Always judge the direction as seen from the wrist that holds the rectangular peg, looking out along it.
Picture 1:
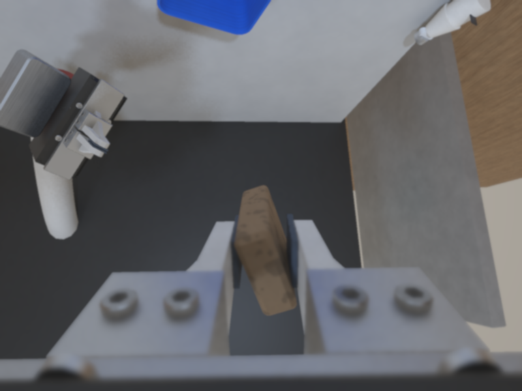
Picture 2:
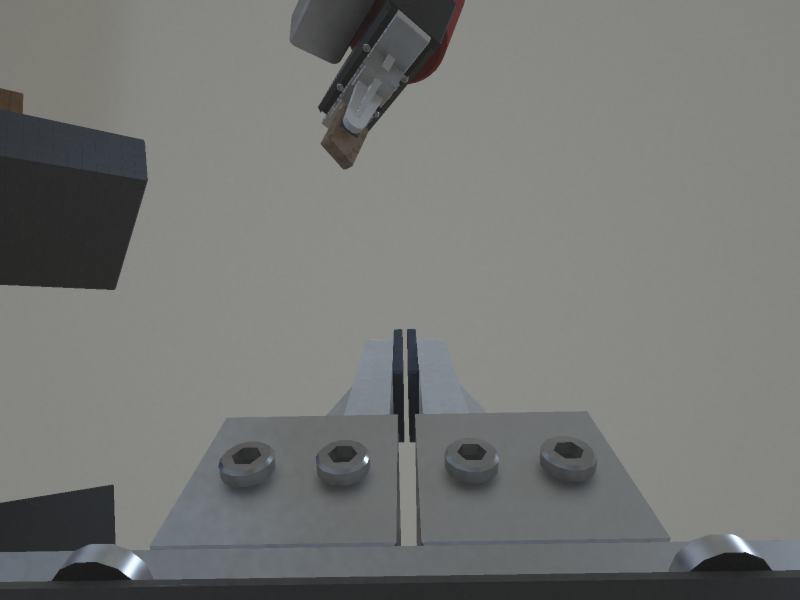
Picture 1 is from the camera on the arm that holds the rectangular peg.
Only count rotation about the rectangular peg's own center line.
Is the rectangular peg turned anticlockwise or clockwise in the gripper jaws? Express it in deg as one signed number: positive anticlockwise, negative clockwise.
18
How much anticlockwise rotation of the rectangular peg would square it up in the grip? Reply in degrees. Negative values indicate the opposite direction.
-18
